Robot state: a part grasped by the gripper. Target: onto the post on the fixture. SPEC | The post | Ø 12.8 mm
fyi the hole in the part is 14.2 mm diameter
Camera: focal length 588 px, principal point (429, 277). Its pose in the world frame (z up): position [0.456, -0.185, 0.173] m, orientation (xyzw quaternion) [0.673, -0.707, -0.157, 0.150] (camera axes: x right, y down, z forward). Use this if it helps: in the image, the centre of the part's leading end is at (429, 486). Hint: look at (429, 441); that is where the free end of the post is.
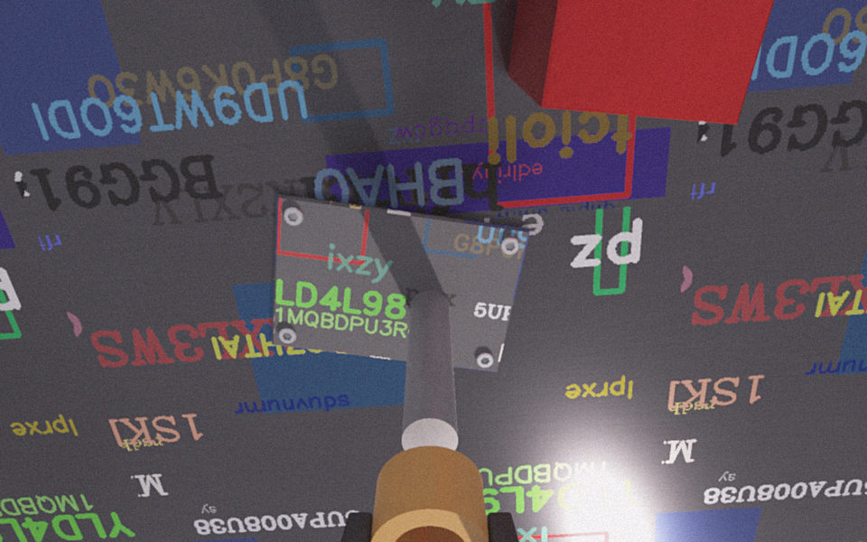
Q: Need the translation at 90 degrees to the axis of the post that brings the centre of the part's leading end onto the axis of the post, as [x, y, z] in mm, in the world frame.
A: [1.7, -0.1, 0.0]

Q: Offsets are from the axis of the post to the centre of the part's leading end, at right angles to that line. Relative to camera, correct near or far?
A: Near

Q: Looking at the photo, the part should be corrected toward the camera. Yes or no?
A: Yes

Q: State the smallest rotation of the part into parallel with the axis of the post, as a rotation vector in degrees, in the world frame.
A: [0, 0, 0]

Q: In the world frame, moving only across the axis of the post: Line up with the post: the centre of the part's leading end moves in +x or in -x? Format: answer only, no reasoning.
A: +x

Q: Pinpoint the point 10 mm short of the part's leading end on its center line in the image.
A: (429, 524)

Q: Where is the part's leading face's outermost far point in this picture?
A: (429, 524)

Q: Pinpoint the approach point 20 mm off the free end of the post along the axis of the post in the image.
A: (429, 509)

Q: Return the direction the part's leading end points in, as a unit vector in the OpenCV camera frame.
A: [0.00, -0.42, 0.91]

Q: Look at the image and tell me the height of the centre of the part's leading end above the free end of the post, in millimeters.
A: 12.1

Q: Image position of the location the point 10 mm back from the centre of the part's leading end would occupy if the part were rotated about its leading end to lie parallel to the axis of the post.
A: (429, 524)

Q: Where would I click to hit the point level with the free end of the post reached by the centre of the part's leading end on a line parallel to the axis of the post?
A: (429, 446)
